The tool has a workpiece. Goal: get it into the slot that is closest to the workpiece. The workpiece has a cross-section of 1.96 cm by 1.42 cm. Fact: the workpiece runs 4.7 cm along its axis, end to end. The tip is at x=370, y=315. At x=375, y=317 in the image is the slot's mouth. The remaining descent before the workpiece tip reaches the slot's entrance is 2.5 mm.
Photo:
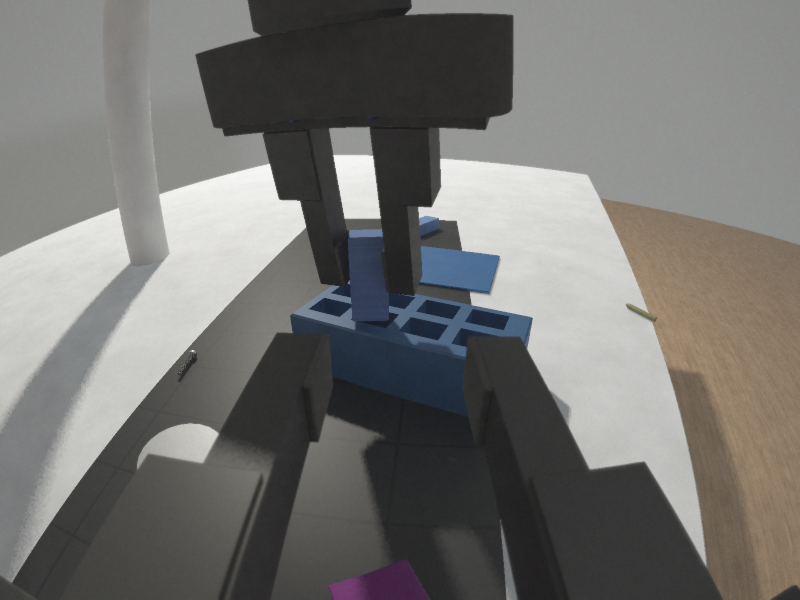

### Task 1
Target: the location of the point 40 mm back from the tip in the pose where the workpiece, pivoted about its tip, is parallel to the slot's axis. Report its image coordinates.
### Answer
x=368, y=246

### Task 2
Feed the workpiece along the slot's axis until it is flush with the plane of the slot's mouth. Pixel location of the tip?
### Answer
x=371, y=319

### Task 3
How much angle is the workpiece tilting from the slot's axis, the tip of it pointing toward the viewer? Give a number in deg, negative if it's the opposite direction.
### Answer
0

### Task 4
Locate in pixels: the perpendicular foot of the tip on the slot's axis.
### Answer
x=374, y=313

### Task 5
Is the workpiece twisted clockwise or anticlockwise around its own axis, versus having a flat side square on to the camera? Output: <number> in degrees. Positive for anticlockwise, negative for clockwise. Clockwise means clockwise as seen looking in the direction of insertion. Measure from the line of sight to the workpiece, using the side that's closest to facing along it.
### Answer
-1

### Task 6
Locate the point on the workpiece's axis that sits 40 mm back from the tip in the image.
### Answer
x=368, y=246

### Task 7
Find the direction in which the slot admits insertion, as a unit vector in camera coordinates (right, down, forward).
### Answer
[0.00, 0.89, 0.45]

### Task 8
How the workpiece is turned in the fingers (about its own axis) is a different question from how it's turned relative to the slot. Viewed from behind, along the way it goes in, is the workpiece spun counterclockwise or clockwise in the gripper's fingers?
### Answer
counterclockwise

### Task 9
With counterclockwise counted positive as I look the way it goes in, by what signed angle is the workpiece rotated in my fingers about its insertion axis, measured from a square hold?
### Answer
21°

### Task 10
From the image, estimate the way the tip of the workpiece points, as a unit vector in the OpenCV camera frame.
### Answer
[0.00, 0.89, 0.45]

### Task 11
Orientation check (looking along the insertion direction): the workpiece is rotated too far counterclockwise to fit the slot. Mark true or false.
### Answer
True

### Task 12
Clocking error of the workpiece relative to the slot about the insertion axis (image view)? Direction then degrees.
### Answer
CCW 28 deg

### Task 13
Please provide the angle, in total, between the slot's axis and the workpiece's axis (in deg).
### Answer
0°
